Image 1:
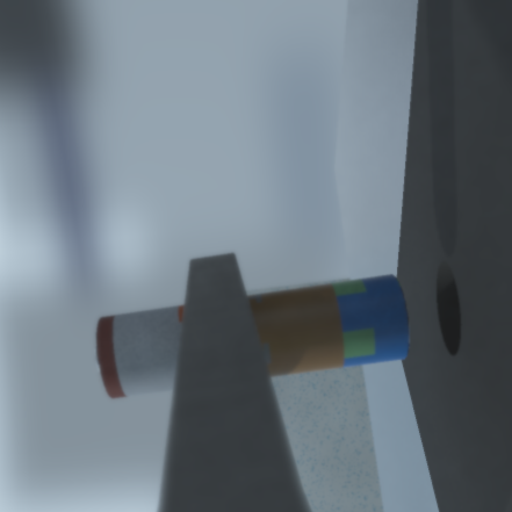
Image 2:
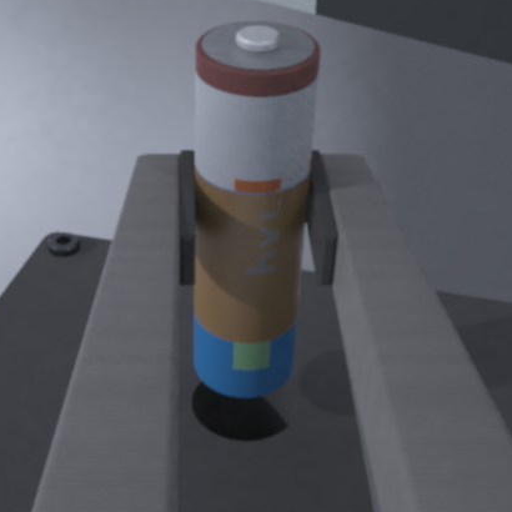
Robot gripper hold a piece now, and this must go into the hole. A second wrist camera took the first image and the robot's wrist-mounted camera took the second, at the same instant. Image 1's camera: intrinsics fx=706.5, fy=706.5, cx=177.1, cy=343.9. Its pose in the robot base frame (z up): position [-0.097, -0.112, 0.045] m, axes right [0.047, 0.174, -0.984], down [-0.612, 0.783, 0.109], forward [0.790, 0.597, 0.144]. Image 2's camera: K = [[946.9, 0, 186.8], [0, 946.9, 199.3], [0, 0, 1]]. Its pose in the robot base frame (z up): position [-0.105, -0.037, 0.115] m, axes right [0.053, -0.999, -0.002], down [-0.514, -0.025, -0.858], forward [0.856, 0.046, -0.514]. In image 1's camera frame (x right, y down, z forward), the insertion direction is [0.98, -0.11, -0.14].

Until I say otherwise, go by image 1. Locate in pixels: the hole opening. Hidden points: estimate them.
[448, 308]
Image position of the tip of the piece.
[399, 316]
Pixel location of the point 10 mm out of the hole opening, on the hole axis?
[385, 315]
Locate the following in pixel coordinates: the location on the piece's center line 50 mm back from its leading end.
[105, 358]
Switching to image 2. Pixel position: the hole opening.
[244, 402]
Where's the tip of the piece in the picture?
[243, 363]
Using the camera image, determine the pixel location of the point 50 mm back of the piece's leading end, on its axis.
[257, 44]
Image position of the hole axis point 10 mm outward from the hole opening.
[246, 350]
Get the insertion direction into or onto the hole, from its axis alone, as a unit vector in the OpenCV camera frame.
[0.00, 0.86, 0.51]
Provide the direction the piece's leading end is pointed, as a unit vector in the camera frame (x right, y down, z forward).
[0.00, 0.83, 0.56]
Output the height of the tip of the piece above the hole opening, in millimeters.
7.8 mm
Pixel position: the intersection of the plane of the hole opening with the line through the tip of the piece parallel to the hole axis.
[241, 403]
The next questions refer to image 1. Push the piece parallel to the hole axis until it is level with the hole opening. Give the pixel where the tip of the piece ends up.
[448, 310]
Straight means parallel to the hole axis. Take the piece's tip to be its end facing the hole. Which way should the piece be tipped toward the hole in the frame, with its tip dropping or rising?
dropping
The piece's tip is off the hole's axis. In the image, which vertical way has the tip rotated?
Up
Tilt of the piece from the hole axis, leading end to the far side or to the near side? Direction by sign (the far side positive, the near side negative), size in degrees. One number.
+3
